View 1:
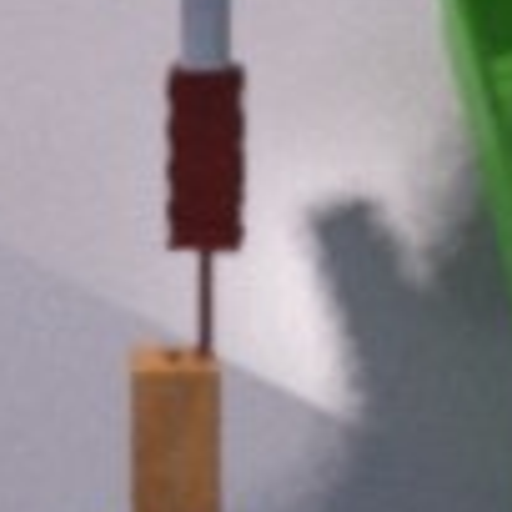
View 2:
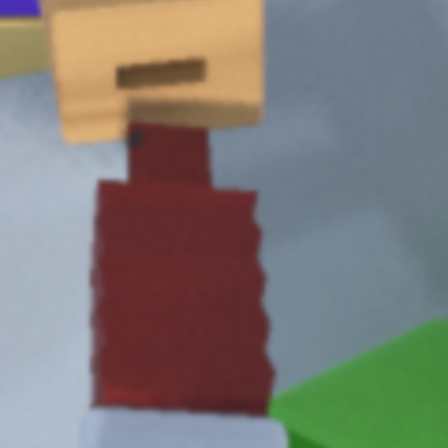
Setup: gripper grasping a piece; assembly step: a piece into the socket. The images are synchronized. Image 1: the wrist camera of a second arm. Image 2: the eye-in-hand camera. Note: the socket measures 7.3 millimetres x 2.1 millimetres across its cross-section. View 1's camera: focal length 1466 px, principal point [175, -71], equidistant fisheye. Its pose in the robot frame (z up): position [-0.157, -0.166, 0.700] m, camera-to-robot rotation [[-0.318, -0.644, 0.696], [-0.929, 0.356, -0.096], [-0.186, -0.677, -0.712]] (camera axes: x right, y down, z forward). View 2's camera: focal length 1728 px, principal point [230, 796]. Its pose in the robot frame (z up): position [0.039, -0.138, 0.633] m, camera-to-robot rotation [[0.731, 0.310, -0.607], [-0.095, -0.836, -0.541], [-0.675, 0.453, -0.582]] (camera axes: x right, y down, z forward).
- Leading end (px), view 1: [206, 347]
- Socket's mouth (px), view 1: [174, 357]
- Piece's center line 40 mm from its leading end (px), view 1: [206, 39]
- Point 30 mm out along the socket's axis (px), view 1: [173, 126]
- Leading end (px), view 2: [167, 131]
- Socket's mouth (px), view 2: [161, 73]
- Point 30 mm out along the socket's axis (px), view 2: [220, 315]
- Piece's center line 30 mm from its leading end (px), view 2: [178, 378]
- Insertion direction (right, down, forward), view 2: [-0.16, -0.79, 0.59]
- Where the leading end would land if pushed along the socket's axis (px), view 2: [165, 122]
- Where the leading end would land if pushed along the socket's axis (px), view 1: [206, 357]
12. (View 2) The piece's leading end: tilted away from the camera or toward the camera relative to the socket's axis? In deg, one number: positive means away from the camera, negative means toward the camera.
1
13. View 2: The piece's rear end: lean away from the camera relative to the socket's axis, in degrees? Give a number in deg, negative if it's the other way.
-1
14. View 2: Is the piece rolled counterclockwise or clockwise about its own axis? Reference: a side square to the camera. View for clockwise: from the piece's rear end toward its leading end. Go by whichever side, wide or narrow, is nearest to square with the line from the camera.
Clockwise
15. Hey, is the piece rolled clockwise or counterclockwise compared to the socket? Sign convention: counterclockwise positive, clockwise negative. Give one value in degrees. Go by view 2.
-8
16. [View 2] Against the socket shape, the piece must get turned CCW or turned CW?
CCW
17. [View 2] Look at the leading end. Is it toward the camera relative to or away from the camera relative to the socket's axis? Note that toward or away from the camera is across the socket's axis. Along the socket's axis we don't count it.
Away
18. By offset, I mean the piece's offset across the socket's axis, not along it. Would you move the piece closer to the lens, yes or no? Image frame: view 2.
Yes
